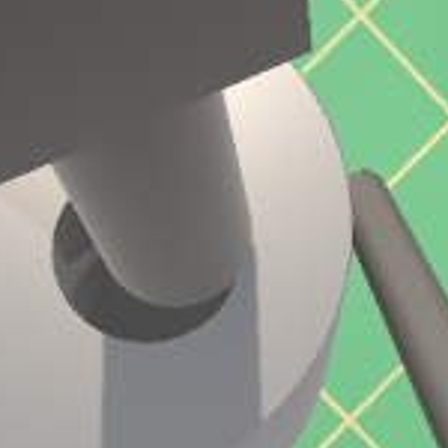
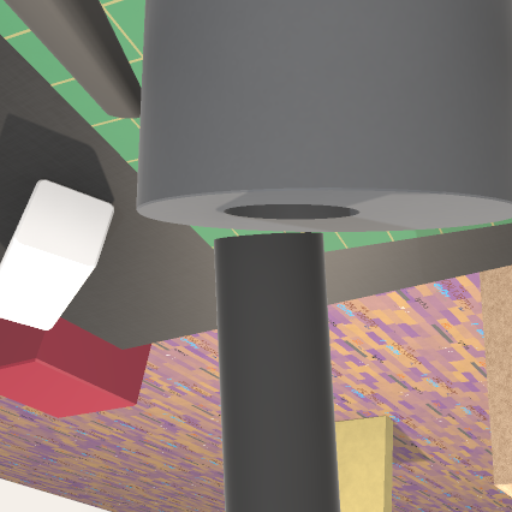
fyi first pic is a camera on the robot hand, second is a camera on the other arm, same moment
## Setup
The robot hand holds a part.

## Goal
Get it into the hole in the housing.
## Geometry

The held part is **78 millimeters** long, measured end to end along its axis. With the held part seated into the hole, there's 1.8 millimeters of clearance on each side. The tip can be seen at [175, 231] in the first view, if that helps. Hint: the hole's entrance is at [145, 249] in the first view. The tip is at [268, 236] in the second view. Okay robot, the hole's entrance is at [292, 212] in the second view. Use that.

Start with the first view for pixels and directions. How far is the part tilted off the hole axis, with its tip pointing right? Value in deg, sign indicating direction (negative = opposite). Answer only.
4

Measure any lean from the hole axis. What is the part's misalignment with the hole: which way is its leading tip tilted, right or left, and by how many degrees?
Right, 4 degrees

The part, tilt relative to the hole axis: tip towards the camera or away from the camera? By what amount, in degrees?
Towards, 1°

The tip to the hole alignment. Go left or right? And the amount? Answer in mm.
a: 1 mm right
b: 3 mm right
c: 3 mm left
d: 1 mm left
c

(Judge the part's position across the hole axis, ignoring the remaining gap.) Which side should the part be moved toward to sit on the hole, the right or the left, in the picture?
left
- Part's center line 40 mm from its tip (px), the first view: [111, 63]
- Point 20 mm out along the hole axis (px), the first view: [131, 180]
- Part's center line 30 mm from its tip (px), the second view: [282, 488]
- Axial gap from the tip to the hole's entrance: 3 mm
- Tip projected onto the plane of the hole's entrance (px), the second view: [269, 212]
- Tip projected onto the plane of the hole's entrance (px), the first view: [176, 241]
